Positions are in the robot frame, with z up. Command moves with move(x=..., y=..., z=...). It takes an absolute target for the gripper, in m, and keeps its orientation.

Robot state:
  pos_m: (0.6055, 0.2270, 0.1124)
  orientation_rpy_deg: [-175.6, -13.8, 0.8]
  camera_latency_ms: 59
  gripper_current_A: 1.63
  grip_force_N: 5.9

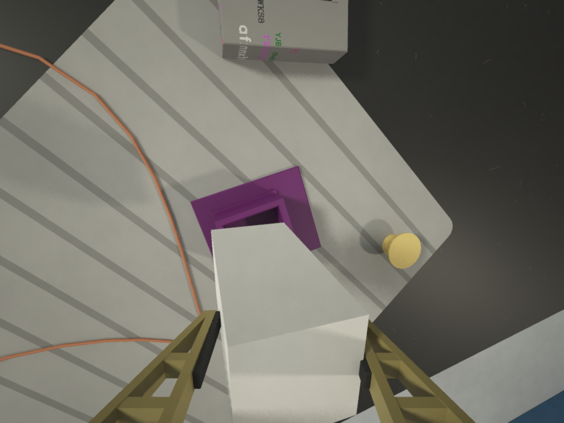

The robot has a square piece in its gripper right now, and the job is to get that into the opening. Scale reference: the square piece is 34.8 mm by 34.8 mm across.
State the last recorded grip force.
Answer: 5.9 N
